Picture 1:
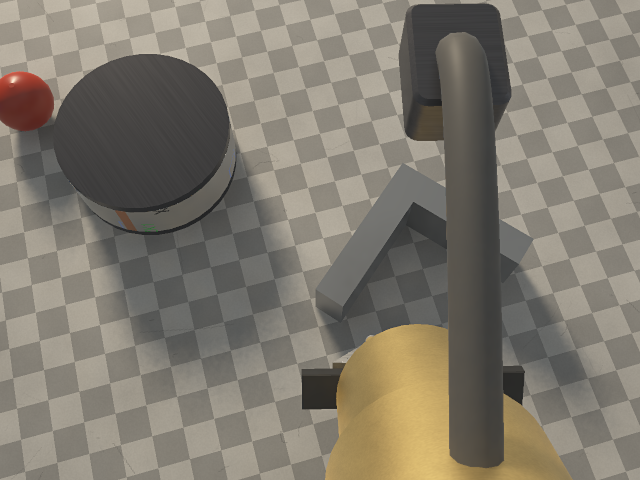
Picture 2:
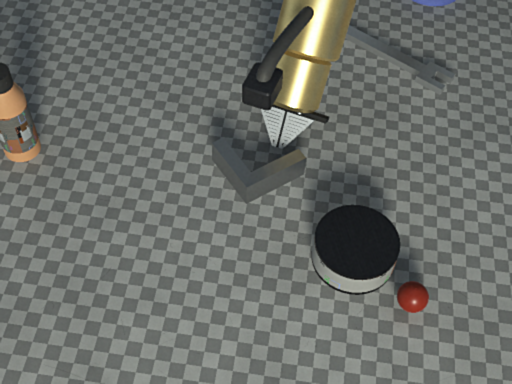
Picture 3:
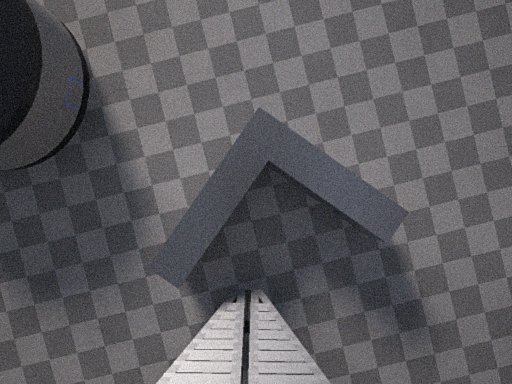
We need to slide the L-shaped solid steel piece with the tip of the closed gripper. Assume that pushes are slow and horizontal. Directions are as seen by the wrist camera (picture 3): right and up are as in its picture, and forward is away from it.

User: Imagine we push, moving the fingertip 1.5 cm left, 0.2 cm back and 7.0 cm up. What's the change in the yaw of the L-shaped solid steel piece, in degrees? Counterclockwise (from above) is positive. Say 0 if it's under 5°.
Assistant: -47

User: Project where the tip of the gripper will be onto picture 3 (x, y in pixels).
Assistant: (216, 146)

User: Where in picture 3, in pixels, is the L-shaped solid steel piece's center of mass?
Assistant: (268, 192)

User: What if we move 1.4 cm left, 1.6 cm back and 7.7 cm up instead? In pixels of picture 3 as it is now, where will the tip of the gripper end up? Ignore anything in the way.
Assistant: (214, 124)

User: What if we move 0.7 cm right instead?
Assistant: (262, 296)

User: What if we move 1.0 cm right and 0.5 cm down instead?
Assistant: (269, 306)
